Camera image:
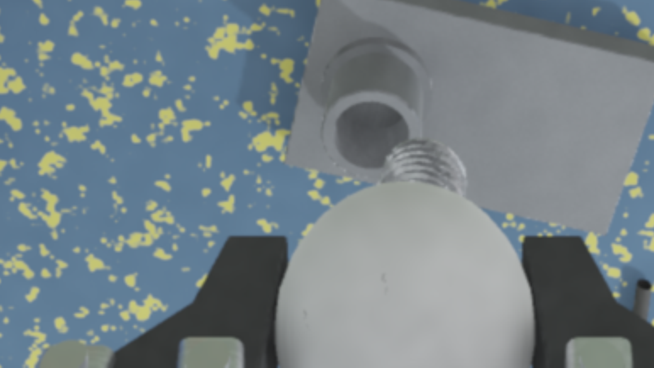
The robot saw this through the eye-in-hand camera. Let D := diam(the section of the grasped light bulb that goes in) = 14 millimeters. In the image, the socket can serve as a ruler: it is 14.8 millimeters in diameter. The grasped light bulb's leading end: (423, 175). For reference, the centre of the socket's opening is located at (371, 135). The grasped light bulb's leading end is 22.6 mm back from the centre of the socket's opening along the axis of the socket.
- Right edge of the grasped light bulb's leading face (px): (465, 179)
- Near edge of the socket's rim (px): (373, 101)
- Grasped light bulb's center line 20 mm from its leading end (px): (413, 254)
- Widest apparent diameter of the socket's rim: 77 px
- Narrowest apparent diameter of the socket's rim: 67 px
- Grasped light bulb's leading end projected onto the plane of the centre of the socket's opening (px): (424, 101)
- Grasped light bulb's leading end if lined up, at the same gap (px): (361, 214)

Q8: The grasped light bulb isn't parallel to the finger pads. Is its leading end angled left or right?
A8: Right

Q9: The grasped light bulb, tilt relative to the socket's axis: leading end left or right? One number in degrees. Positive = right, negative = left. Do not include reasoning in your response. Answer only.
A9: 4

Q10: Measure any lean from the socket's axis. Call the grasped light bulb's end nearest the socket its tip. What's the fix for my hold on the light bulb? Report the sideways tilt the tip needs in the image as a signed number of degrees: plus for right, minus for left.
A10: -4°

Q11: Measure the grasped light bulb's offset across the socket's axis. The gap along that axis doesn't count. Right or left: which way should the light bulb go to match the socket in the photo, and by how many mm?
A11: Left, 10 mm

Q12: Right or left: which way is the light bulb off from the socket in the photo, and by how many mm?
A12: Right, 10 mm

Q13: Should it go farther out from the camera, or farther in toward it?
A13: Farther out from the camera, 8 mm.
